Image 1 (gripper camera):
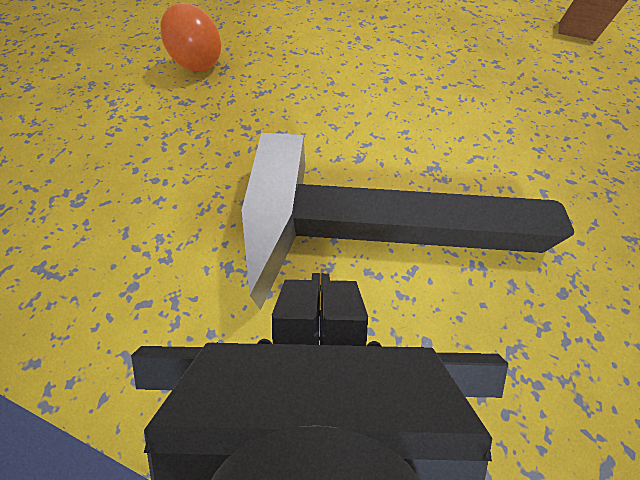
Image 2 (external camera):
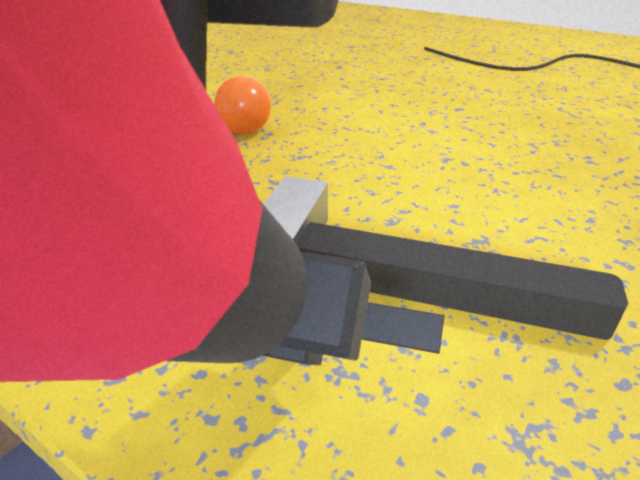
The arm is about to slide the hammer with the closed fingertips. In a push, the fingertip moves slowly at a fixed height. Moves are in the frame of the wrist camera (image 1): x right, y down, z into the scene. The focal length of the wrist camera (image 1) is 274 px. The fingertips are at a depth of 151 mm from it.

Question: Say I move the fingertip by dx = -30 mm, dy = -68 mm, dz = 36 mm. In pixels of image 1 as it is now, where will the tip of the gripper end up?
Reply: [276, 183]

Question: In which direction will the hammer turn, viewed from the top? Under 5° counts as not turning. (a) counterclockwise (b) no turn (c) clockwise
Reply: b
